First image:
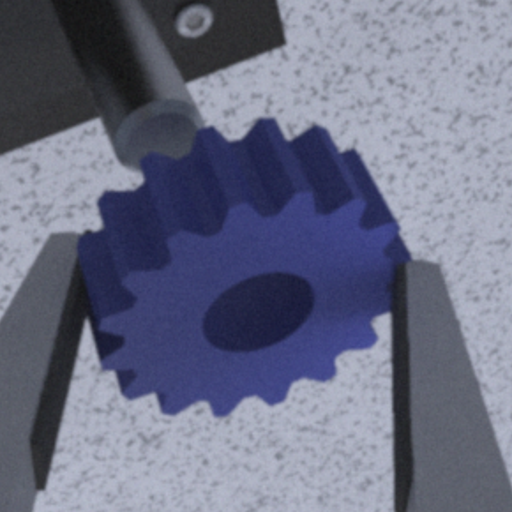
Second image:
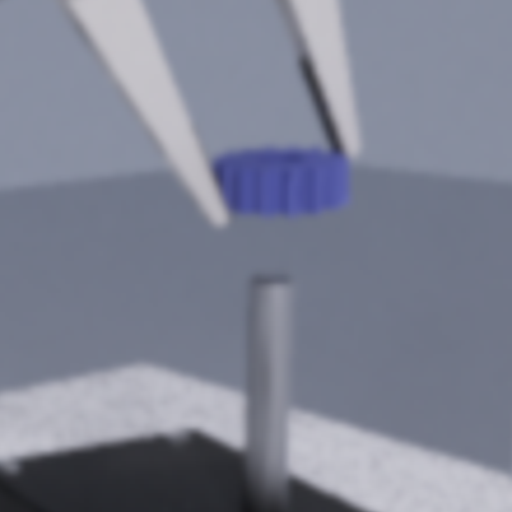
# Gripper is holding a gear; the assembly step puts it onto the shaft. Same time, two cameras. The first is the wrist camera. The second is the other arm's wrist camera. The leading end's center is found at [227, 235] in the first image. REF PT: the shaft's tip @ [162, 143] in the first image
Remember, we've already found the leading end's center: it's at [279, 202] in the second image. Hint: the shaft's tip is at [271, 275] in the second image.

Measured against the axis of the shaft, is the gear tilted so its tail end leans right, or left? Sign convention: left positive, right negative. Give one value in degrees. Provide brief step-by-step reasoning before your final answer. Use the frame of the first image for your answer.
Leading end at [227, 235]
10 mm back along its center line: [261, 318]
If it were straight, that would be at [266, 313]
The difference has a component of 6.4 px left
At about 11.6 px/mm, that's 6.4 / 11.6 = 0.6 mm
Its tail end leans asin(0.6 / 10) = 3° that way, so its leading end points right
=> 3
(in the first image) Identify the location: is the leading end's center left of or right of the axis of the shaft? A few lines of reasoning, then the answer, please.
Leading end at [227, 235], shaft at [162, 143]
Gap along the axis ≈ 15.6 mm
Pushed straight on, it lands at [177, 133]
Its miss has a component of 17.9 px right
Scale that way ≈ 9.81 px/mm
Offset = 17.9 / 9.81 = 1.8 mm
=> Right
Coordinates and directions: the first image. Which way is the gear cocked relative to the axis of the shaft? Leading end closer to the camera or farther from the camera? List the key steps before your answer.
If it were straight, the gear would be seen about 48° from end-on
It's seen about 50° from end-on
Its tail end leans 50 - 48 = 2° farther from the camera, so its leading end points closer to the camera
=> Closer
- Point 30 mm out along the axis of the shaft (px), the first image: [266, 363]
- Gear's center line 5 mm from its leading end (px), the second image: [280, 178]
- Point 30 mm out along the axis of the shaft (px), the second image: [276, 134]
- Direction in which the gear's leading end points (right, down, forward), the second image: [0.06, 0.94, 0.33]
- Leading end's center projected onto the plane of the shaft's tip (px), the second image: [277, 274]
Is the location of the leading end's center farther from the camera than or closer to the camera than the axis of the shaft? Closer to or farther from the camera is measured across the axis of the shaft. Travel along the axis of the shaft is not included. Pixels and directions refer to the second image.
Farther
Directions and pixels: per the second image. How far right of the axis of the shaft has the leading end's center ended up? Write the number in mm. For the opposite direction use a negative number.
1.1
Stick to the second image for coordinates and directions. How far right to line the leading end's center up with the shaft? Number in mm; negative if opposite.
-1.1
